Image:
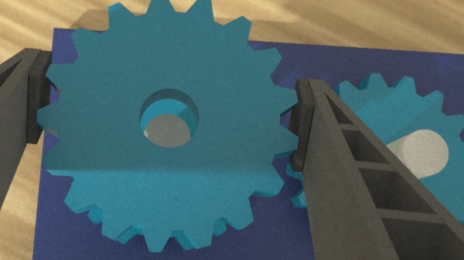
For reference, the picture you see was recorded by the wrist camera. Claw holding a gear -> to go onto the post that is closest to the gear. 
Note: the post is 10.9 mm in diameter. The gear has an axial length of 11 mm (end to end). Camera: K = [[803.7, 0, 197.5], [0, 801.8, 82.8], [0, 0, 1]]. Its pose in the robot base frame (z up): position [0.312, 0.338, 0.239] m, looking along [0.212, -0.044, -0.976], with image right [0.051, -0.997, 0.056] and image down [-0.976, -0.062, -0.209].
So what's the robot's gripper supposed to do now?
It's lined up and straight, so slide it straight on.
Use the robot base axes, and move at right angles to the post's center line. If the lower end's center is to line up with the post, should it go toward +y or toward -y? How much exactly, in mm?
0.0 mm
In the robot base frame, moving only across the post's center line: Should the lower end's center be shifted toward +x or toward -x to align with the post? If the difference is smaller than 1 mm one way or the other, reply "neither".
neither
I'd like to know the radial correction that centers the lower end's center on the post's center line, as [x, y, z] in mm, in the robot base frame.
[0.0, 0.0, 0.0]
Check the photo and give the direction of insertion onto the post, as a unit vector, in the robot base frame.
[0.00, 0.00, -1.00]
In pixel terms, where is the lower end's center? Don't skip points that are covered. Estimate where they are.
(168, 126)
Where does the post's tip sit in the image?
(166, 137)
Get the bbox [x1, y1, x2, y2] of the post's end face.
[143, 114, 190, 160]
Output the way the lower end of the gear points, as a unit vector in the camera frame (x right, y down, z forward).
[-0.05, 0.21, 0.98]
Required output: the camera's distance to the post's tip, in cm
18.7 cm
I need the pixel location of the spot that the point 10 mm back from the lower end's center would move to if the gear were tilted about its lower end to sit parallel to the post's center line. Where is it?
(169, 118)
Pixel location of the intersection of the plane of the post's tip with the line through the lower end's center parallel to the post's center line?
(166, 137)
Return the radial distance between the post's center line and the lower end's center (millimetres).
0.0 mm
